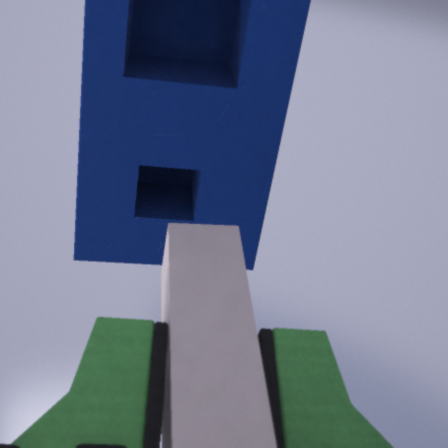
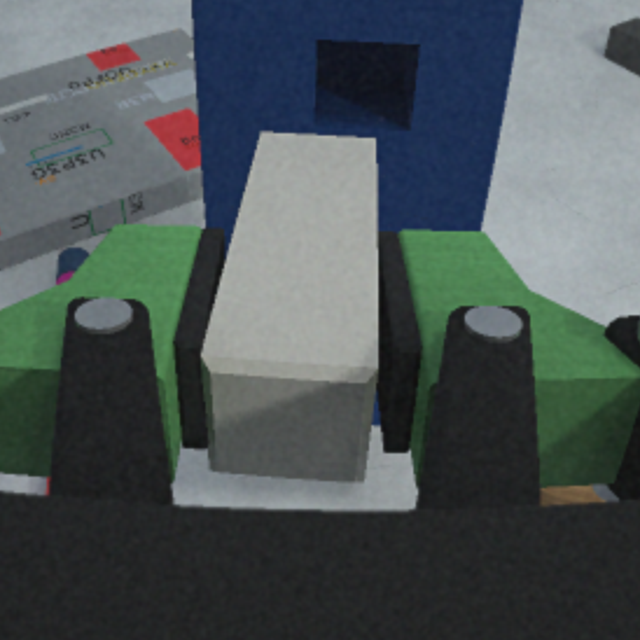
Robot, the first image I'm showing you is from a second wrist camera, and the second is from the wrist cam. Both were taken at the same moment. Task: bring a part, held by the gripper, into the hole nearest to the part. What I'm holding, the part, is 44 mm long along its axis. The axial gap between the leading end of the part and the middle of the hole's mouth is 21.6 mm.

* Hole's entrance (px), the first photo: x=167, y=193
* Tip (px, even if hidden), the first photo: x=198, y=246
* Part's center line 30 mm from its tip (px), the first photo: x=210, y=387
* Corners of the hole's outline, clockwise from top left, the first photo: x=138, y=165, x=201, y=170, x=193, y=220, x=134, y=216
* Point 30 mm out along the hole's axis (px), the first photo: x=165, y=281
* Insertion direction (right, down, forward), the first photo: [-0.09, -0.40, 0.91]
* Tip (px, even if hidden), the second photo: x=316, y=181
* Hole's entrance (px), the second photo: x=365, y=86
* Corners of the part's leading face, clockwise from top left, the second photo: x=269, y=135, x=368, y=141, x=361, y=225, x=268, y=219
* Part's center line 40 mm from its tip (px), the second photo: x=290, y=400
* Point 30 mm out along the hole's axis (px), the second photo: x=371, y=210
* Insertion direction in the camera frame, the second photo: [0.04, -0.64, 0.77]
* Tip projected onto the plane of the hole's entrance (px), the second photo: x=320, y=97
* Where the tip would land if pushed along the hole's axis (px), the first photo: x=195, y=188

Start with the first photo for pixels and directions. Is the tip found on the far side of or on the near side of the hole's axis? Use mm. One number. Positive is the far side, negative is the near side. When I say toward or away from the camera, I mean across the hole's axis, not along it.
-1.4

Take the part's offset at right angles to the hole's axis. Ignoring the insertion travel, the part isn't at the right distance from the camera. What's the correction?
Move it farther from the camera.

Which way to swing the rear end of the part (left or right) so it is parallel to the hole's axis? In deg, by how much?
Left, 1.1°

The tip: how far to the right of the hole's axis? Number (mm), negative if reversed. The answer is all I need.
6.9

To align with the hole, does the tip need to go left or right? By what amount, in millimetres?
Left, 6.9 mm

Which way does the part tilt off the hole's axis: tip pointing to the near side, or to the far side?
Near side

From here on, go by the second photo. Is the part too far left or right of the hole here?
left
